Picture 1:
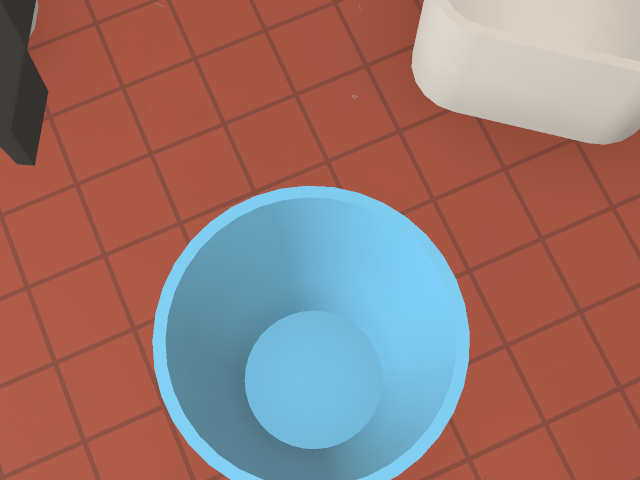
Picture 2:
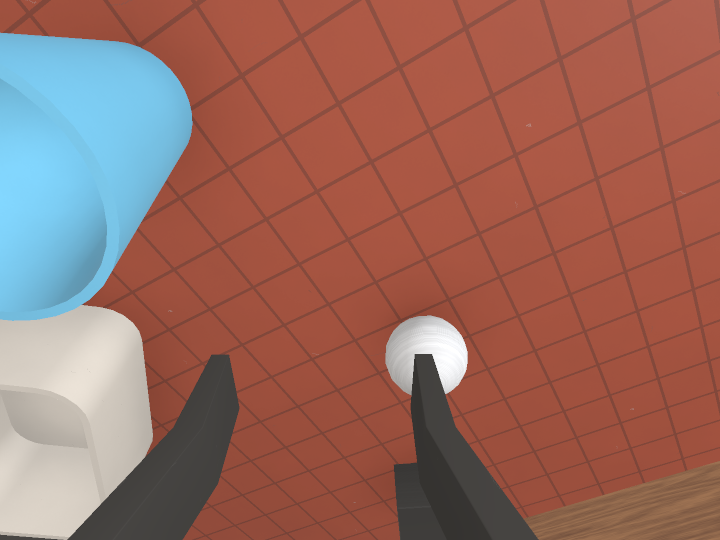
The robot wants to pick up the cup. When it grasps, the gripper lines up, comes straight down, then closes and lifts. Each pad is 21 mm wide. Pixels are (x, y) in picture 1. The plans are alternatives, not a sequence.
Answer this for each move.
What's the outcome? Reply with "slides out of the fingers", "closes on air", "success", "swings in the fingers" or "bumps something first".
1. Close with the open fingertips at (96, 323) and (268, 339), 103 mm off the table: success
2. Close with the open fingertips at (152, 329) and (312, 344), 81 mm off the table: success
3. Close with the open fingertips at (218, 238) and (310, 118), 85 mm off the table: bumps something first
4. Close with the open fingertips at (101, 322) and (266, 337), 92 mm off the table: success
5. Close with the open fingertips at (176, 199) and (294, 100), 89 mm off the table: closes on air
